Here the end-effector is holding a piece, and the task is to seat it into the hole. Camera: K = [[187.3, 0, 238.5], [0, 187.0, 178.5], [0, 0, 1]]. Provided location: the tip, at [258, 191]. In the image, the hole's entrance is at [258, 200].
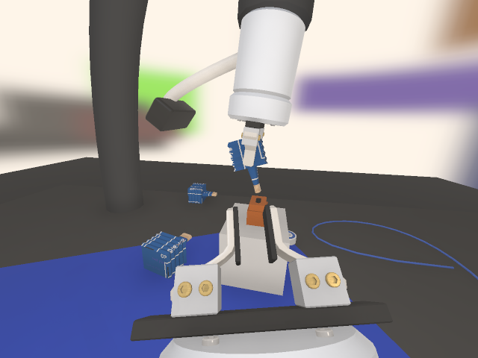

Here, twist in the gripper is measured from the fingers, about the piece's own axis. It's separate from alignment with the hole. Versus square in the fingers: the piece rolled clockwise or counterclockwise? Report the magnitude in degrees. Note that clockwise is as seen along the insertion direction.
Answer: Hard to tell from this view: probably between 23.0° clockwise and 11.0° counterclockwise. A closer look or another angle would help.
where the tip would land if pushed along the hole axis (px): [257, 201]
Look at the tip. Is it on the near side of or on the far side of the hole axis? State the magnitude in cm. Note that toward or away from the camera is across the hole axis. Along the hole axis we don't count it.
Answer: Unclear from this view: somewhere between 1.00 cm to the near side and 0.40 cm to the far side. I'd look again from closer, or from another side.
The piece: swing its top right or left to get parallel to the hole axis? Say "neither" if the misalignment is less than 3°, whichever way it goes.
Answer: right
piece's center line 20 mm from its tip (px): [254, 176]
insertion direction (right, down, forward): [-0.04, 0.96, 0.28]
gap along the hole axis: 1.27 cm
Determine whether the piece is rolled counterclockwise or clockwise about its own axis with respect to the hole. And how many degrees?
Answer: Can't tell exactly from this view: somewhere between 7.0° clockwise and 27.0° counterclockwise. A closer look or another angle would help.
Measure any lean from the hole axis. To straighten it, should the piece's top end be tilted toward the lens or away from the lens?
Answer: Toward the lens, 12.3 degrees.
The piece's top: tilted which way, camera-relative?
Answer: Away from the camera.
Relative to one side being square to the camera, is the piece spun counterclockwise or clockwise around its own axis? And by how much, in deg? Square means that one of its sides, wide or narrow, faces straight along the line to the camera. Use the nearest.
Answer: Can't tell exactly from this view: probably between 35.0° clockwise and 0.0°. A closer look or another angle would help.
